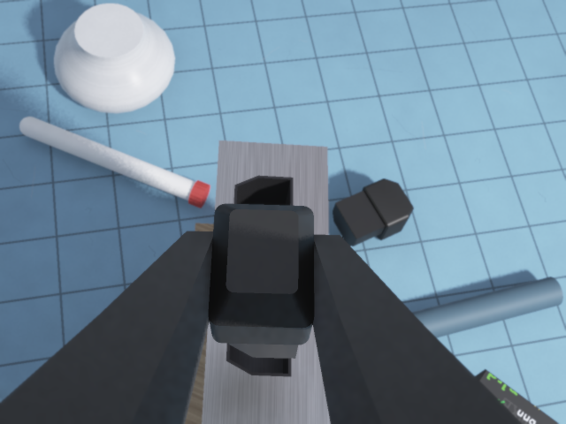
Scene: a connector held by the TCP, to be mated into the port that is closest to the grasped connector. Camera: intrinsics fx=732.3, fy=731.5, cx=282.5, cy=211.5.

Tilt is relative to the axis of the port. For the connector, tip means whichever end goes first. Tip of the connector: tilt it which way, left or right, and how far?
3° to the left

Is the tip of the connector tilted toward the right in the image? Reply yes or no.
yes

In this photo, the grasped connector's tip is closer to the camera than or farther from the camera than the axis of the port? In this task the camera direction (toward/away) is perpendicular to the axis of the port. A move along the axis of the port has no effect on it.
Closer

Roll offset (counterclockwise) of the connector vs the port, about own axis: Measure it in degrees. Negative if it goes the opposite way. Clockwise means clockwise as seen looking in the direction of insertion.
0

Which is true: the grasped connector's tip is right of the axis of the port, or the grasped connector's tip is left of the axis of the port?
Left

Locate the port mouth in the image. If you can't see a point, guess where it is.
(259,332)

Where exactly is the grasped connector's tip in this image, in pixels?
(261,310)

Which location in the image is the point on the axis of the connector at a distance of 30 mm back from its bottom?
(262,257)

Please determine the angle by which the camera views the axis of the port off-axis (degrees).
16°

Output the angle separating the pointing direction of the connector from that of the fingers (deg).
35°

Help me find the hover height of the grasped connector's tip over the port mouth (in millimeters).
37 mm

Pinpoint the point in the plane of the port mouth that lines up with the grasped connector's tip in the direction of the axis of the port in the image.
(252,354)

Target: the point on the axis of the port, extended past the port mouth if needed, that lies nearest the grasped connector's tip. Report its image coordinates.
(270,284)
